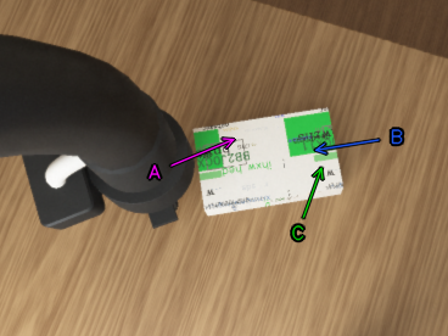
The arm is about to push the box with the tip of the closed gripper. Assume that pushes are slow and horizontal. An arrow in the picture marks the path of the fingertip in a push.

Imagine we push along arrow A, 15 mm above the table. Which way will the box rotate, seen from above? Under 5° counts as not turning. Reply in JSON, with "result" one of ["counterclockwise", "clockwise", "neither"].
{"result": "clockwise"}
